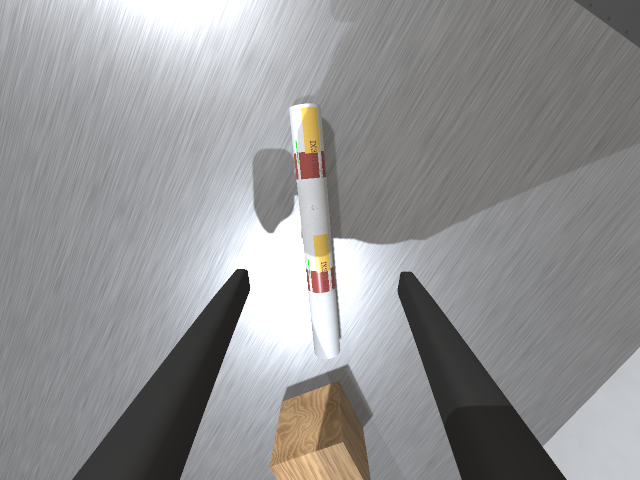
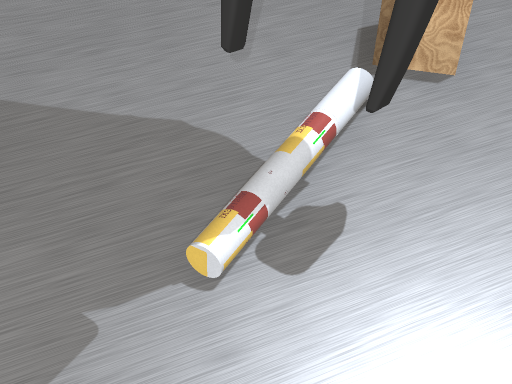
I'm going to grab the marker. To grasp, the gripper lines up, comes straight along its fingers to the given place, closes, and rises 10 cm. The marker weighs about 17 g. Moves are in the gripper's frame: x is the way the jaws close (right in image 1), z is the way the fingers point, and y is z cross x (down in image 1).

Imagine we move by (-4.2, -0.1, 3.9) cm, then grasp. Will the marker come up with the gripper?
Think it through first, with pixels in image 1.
Open fingertips: (193, 234) and (308, 236)
Their height above the table: 0.7 cm
Way in: a finger hits the marker at (313, 253).
Answer: No
